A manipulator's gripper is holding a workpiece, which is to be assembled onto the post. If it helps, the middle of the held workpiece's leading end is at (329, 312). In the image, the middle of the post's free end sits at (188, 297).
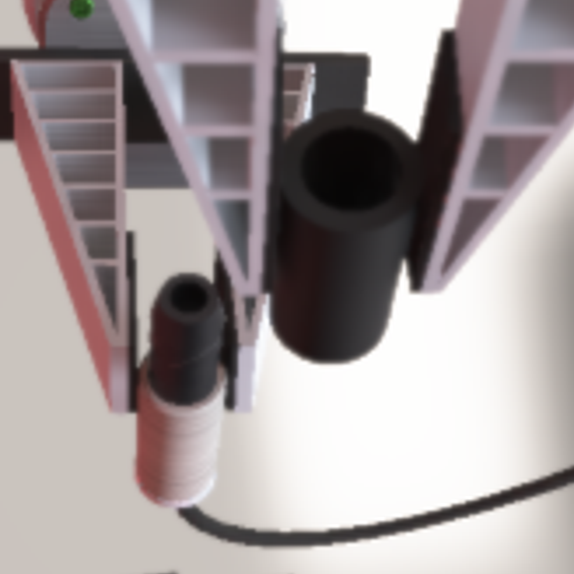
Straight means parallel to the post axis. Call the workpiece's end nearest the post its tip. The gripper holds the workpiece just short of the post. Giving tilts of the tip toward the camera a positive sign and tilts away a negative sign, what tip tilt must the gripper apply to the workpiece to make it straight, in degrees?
+5°
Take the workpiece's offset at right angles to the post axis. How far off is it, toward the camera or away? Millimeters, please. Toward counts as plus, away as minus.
+5.1 mm
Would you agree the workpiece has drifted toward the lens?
Yes
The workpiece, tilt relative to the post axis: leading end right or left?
right
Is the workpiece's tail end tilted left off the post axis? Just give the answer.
yes
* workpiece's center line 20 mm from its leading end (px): (341, 234)
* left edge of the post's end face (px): (159, 292)
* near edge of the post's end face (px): (184, 322)
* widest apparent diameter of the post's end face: 60 px
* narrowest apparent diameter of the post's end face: 50 px
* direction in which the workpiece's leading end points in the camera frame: [0.00, 0.41, 0.91]
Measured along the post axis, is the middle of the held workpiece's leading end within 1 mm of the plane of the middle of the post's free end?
no
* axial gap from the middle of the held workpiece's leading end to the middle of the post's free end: 9.8 mm
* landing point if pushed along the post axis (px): (319, 349)
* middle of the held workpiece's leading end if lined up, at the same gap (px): (192, 258)
